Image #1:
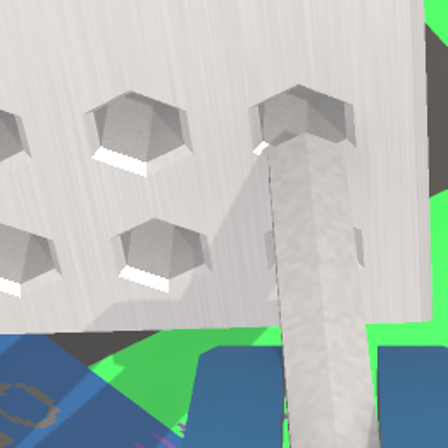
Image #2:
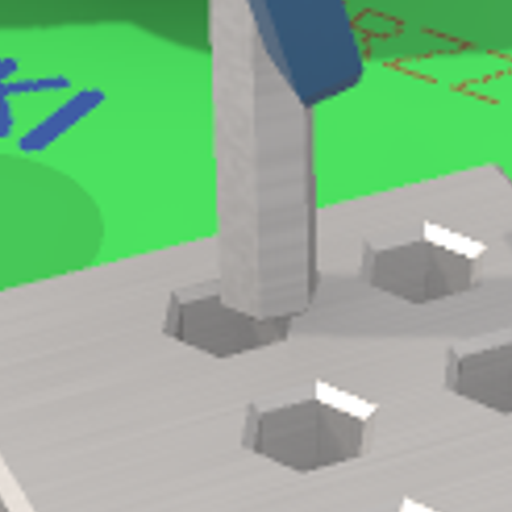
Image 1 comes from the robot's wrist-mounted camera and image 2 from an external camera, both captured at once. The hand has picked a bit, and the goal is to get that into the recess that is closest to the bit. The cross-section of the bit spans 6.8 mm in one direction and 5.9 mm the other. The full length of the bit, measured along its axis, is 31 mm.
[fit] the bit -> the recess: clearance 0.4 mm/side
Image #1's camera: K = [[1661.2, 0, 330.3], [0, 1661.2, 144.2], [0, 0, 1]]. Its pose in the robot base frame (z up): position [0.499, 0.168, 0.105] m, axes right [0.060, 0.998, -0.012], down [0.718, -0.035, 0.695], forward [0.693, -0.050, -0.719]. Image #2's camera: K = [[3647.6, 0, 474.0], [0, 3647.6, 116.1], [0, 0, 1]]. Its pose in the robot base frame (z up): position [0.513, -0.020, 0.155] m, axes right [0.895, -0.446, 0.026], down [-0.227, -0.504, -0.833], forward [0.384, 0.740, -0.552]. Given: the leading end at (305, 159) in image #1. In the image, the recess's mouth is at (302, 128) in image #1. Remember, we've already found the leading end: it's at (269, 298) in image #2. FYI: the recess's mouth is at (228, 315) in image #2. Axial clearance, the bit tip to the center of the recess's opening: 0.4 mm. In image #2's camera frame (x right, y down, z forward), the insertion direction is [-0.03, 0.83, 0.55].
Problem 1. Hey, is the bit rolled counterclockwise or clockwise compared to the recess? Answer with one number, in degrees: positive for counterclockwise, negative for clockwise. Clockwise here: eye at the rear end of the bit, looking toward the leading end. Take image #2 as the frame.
-4

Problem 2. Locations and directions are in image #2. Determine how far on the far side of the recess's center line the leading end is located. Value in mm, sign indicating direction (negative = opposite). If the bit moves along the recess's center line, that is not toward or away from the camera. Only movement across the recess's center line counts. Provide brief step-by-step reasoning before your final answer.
Image #2: leading end at (269, 298), recess at (228, 315)
Image #1: leading end at (305, 159), recess at (302, 128)
Let g be the gap along the axis, d the offset away from image #2's camera, and s the offset to the right in image #2
s ≈ 2.7 mm
In image #2 it looks 1.0 mm out along the axis: 0.8 g + 0.6 d = 1.0
In image #1 it looks 0.3 mm across the axis (right is positive): 0.95 d - 0.3 s = 0.3
Solving: g = 0.4 mm, d = 1.2 mm
Final answer: 1.2

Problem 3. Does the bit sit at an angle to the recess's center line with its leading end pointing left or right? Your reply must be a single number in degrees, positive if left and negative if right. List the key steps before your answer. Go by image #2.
Leading end at (269, 298)
10 mm back along its center line: (265, 167)
If it were straight, that would be at (268, 174)
The difference has a component of 2.9 px left
At about 15.44 px/mm, that's 2.9 / 15.44 = 0.2 mm
Its rear end leans asin(0.2 / 10) = 1° that way, so its leading end points right
Final answer: -1

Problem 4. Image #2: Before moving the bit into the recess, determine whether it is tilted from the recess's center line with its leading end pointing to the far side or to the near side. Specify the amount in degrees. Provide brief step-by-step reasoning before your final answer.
Leading end at (269, 298)
10 mm back along its center line: (265, 167)
If it were straight, that would be at (268, 174)
The difference has a component of 8.0 px to the far side
At about 8.71 px/mm, that's 8.0 / 8.71 = 0.9 mm
Its rear end leans asin(0.9 / 10) = 5° that way, so its leading end points to the near side
Final answer: near side, 5°
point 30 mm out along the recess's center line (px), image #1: (291, 445)
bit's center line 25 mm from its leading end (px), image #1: (331, 417)
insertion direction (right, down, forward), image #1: [0.01, -0.70, 0.72]
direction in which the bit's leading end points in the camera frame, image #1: [-0.08, -0.70, 0.71]
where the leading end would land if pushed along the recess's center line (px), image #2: (269, 303)
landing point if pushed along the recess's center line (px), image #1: (305, 155)
